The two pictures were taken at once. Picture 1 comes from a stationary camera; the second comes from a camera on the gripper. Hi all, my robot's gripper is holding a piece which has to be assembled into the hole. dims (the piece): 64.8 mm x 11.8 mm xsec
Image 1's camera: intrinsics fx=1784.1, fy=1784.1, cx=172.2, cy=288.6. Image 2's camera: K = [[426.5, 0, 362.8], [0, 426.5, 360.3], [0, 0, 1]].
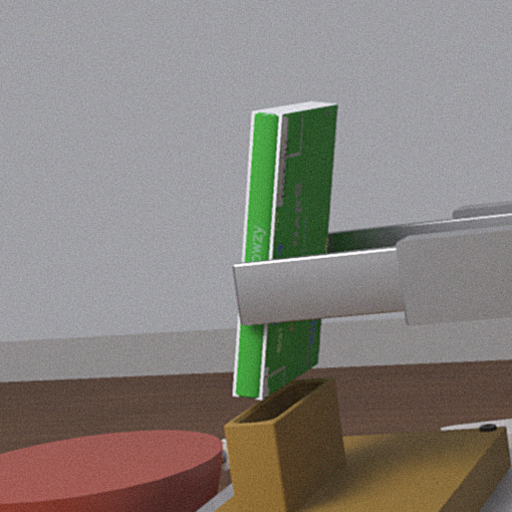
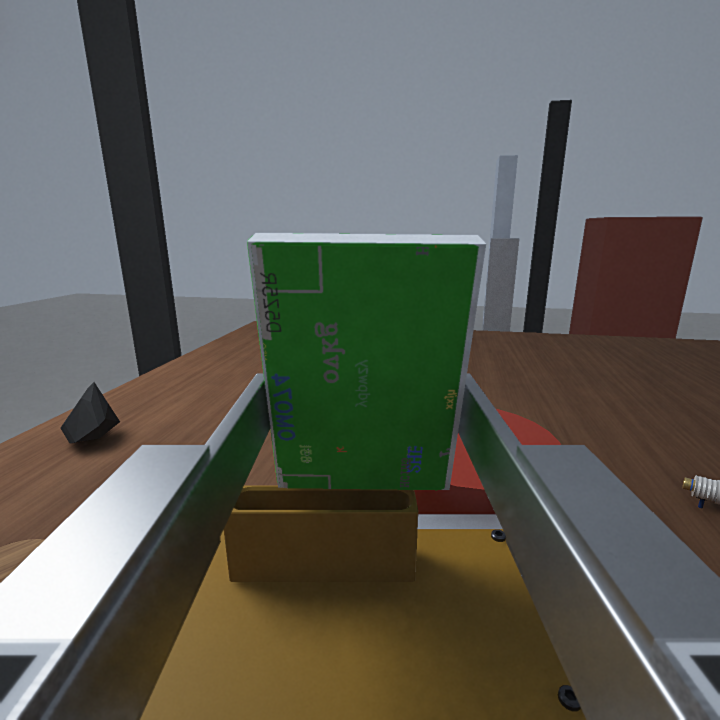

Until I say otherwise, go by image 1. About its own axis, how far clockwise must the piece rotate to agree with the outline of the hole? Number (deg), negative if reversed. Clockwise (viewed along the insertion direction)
-1

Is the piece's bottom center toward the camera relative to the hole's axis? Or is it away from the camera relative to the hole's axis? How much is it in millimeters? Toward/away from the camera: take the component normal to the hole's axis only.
away, 16.1 mm

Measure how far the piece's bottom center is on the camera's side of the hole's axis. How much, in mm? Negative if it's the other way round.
-16.1

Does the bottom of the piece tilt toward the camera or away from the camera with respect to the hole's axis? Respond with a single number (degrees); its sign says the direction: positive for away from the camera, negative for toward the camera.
4

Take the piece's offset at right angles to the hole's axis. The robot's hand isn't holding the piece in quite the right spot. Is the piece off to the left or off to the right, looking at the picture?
It's off to the left.

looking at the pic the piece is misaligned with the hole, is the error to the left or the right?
to the left

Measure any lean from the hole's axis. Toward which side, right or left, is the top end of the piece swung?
right
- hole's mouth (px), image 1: (282, 399)
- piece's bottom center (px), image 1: (277, 379)
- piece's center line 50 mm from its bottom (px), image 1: (287, 231)
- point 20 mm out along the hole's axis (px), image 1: (273, 339)
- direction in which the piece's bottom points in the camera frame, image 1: [-0.06, 0.98, 0.18]
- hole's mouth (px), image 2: (321, 497)
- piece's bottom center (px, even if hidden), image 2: (362, 479)
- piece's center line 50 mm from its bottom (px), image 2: (363, 366)
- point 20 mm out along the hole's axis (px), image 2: (320, 450)
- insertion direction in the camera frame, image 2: [0.00, 0.95, 0.30]
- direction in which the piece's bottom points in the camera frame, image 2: [-0.01, 0.87, 0.49]
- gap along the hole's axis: 4.3 mm
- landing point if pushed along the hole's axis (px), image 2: (362, 488)
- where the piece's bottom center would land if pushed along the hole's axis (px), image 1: (278, 391)

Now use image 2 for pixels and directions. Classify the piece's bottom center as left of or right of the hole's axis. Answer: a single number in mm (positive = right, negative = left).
15.4

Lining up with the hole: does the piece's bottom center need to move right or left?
left
